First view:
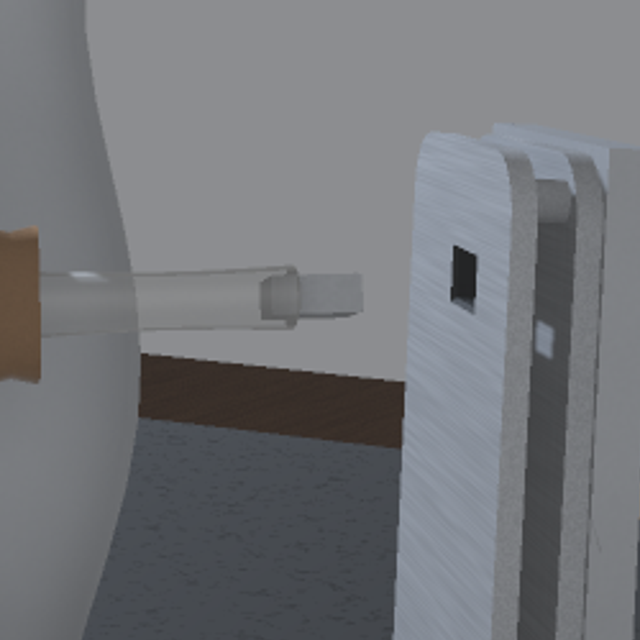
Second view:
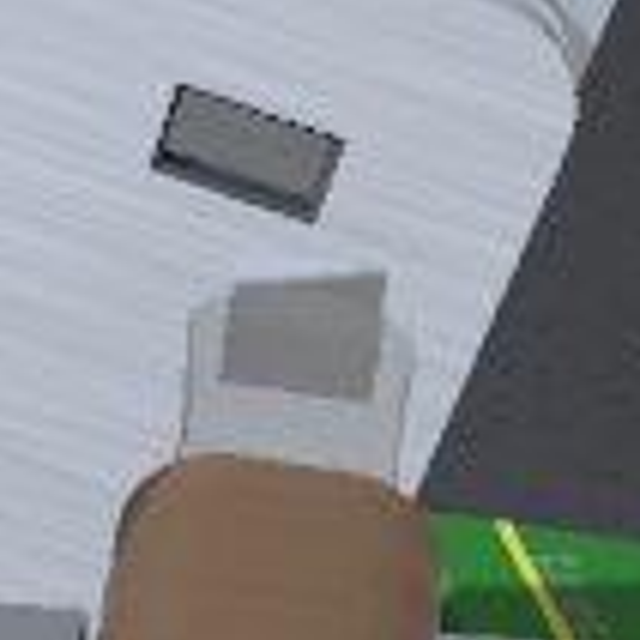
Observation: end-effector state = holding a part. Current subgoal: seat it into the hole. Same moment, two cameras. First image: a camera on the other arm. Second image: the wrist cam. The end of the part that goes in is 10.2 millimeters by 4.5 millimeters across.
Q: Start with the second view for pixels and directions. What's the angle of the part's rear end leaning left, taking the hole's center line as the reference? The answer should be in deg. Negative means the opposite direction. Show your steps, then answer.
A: Tip at [308, 285]
30 mm back along its center line: [280, 527]
If it were straight, that would be at [295, 509]
The difference has a component of 13.6 px left
At about 16.71 px/mm, that's 13.6 / 16.71 = 0.8 mm
Its rear end leans asin(0.8 / 30) = 2° that way, so its tip points right
=> 2
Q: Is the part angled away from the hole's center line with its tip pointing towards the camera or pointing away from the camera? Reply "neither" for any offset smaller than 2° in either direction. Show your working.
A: If it were straight, the part would be seen about 26° from end-on
It's seen about 29° from end-on
Its rear end leans 29 - 26 = 3° away from the camera, so its tip points towards the camera
=> towards
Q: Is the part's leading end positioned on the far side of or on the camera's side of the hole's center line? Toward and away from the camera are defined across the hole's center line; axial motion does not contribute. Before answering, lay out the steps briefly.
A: The second view: tip at [308, 285], hole at [247, 154]
The first view: tip at [355, 295], hole at [463, 279]
Let g be the gap along the axis, d the offset away from the second view's camera, and s the offset to the right in the second view
s ≈ 5.0 mm
In the second view it looks 8.3 mm out along the axis: 0.4 g + 0.92 d - 0.03 s = 8.3
In the first view it looks 12.5 mm out along the axis: 0.97 g - 0.03 d - 0.23 s = 12.5
Solving: g = 14.2 mm, d = 3.0 mm
=> far side
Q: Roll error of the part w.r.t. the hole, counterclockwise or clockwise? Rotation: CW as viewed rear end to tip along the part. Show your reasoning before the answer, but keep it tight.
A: Across its tip, its midline runs from [238, 275] to [377, 296]
Matched to the hole, that would run from [241, 263] to [374, 308]
So it's rolled about 11° counterclockwise
=> counterclockwise
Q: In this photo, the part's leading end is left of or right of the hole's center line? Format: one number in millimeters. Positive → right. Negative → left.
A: 5.0
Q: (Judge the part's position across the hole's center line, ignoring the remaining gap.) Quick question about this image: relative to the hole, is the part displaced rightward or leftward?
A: It's displaced rightward.
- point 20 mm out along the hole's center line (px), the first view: [299, 275]
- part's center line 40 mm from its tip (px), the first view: [6, 306]
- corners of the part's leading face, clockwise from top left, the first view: [348, 280], [362, 274], [363, 311], [349, 316]
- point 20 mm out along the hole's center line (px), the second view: [234, 277]
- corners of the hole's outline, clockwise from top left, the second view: [183, 91], [336, 144], [309, 216], [158, 164]
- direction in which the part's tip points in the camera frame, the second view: [0.06, -0.62, 0.78]
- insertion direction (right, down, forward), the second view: [0.03, -0.58, 0.81]
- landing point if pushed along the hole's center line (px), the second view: [313, 198]
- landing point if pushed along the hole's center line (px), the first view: [473, 298]
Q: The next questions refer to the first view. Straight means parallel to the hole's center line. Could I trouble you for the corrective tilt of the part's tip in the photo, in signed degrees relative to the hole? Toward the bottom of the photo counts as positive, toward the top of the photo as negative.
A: +3°
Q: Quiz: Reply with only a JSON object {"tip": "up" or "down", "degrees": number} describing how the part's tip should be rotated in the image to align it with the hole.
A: {"tip": "down", "degrees": 3}
